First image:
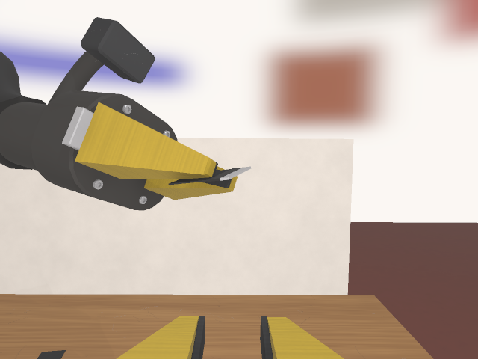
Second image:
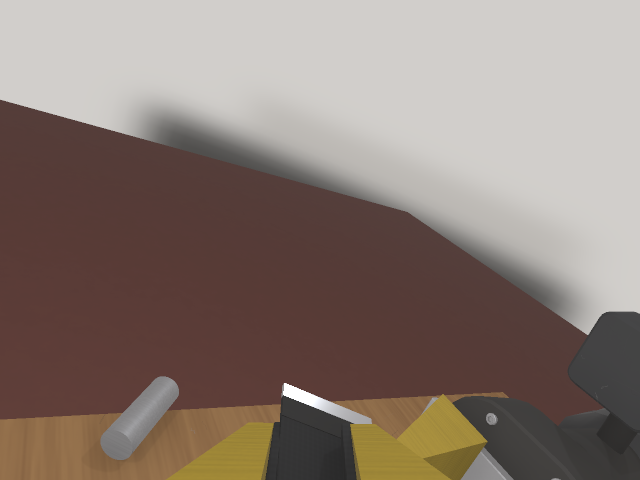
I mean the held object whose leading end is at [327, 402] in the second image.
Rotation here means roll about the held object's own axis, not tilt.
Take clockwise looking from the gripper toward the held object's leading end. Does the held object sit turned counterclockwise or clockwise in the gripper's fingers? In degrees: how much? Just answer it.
clockwise, 29.0°
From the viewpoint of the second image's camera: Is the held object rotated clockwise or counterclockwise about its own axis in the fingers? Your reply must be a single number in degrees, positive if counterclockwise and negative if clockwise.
-29.0
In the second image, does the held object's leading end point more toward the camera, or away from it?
away
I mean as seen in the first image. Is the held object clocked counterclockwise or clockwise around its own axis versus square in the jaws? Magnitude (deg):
counterclockwise, 29.0°
